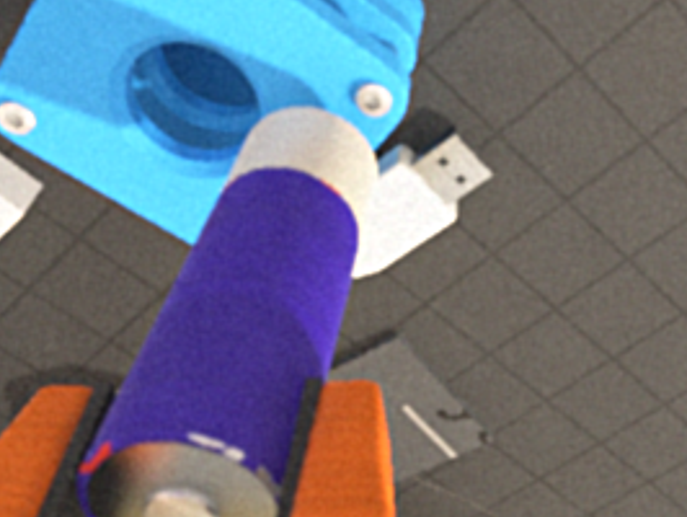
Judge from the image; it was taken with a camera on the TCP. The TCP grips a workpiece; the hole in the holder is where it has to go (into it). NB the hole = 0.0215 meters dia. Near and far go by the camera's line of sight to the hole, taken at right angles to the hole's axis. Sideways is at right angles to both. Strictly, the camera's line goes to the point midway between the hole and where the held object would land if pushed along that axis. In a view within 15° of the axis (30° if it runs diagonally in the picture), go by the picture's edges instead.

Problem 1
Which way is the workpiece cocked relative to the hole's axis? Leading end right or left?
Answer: Right

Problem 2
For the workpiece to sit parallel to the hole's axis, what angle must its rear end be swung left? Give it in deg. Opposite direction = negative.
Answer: -2

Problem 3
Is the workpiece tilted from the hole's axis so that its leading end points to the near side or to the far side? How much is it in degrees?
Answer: Far side, 2°

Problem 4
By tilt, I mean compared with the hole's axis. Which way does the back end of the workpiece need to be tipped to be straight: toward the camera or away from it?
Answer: The back end needs to be tipped away from the camera.
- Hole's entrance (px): (189, 110)
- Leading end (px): (311, 166)
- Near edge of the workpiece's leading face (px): (336, 114)
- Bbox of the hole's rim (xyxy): [120, 47, 257, 168]
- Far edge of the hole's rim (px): (170, 161)
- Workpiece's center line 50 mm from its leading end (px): (232, 376)
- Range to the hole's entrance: 16.5 cm
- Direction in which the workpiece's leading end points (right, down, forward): [0.01, -0.61, 0.79]
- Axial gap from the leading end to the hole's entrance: 7.0 mm
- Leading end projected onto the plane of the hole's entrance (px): (318, 144)
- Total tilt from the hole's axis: 2°
